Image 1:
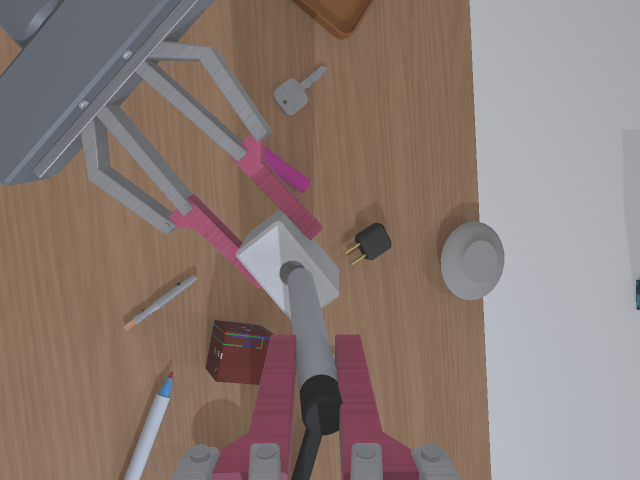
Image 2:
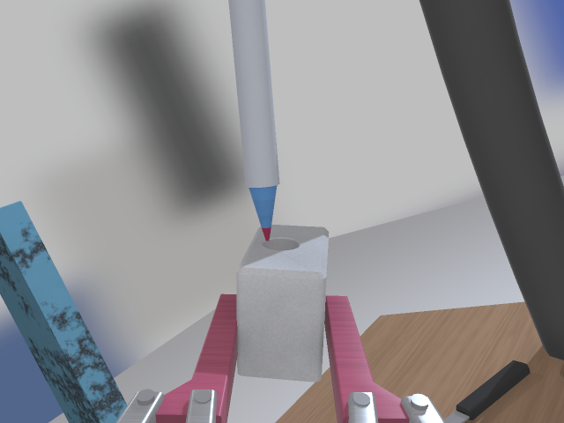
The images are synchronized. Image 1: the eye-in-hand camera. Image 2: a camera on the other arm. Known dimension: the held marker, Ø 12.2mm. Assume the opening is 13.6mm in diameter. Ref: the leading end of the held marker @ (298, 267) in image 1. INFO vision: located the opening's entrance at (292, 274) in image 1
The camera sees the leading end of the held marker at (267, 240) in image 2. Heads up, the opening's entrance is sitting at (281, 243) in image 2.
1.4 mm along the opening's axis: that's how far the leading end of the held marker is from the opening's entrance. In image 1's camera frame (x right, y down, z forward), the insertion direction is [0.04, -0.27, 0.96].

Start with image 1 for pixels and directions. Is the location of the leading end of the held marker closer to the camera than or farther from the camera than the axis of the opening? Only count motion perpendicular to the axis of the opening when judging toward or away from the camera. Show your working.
Image 1: leading end at (298, 267), opening at (292, 274)
Image 2: leading end at (267, 240), opening at (281, 243)
Let g be the gap along the axis, d the offset away from image 1's camera, and s the offset to the right in image 1
s ≈ 1.9 mm
In image 1 it looks -4.0 mm out along the axis: 0.33 g + 0.94 d - 0.01 s = -4.0
In image 2 it looks 1.0 mm out along the axis: 0.94 g + 0.18 d + 0.29 s = 1.0
Solving: g = 1.4 mm, d = -4.7 mm
Final answer: Closer

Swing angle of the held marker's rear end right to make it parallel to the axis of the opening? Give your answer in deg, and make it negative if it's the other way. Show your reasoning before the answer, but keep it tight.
Leading end at (298, 267)
50 mm back along its center line: (304, 304)
If it were straight, that would be at (288, 304)
The difference has a component of 15.2 px right
At about 2.43 px/mm, that's 15.2 / 2.43 = 6.3 mm
Its rear end leans asin(6.3 / 50) = 7° that way, so its leading end points left
Final answer: -7

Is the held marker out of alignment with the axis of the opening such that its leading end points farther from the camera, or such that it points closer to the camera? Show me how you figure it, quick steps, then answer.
If it were straight, the held marker would be seen about 19° from end-on
It's seen about 18° from end-on
Its rear end leans 19 - 18 = 1° closer to the camera, so its leading end points farther from the camera
Final answer: Farther
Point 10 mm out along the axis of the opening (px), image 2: (281, 217)
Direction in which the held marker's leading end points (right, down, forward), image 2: [0.08, 0.98, 0.20]
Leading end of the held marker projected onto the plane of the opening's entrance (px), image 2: (267, 244)
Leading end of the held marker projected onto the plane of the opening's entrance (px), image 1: (298, 266)
